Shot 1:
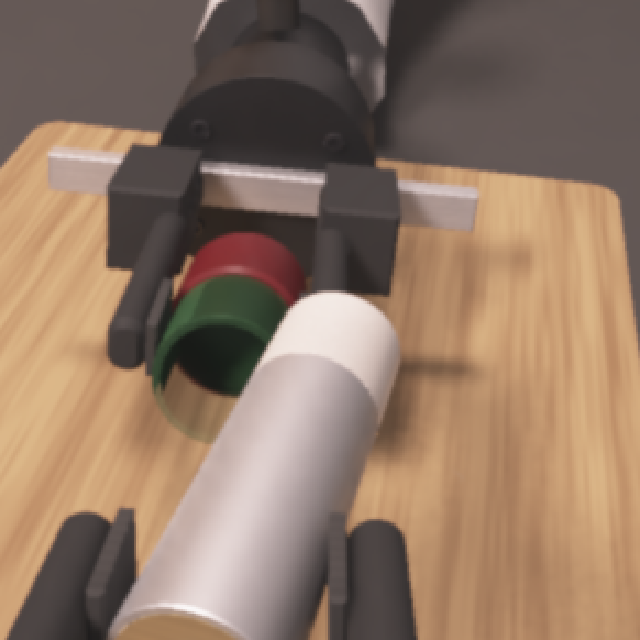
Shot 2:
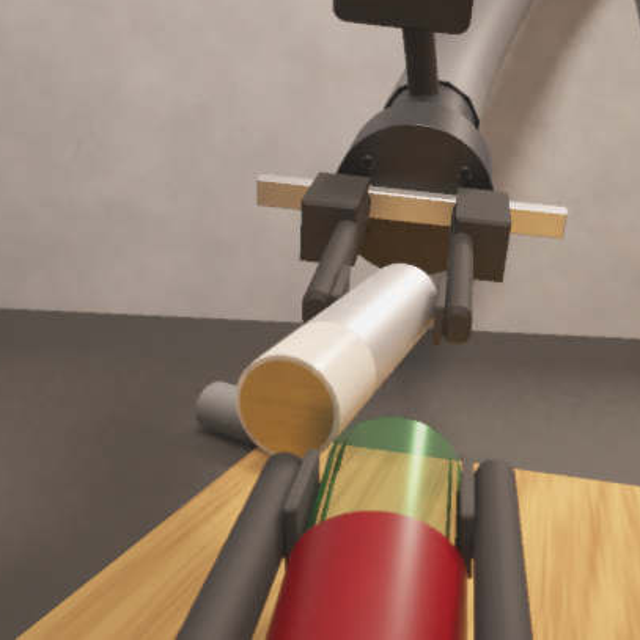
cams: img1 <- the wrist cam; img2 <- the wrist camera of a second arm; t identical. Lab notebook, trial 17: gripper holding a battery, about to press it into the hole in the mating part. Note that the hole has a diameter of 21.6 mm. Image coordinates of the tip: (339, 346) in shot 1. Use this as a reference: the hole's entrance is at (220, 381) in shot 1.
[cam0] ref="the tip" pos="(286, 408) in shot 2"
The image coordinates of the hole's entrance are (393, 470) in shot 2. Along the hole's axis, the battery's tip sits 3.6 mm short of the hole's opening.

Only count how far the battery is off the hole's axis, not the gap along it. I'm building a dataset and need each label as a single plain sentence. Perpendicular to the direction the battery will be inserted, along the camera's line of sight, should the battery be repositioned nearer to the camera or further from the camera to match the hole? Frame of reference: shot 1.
It should be repositioned further from the camera.
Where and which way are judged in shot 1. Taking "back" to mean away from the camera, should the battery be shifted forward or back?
back
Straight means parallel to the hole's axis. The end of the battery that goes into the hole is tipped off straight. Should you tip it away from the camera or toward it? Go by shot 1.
away
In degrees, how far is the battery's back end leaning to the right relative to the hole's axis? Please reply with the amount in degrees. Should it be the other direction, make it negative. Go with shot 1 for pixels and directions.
-12
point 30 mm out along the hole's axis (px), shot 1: (197, 466)
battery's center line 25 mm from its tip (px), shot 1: (301, 433)
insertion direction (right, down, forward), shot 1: [0.04, -0.20, 0.98]
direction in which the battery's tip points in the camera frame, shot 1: [0.27, -0.36, 0.90]
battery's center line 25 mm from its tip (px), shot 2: (339, 359)
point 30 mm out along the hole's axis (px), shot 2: (407, 376)
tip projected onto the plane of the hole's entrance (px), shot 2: (281, 421)
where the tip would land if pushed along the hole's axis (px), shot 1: (339, 338)
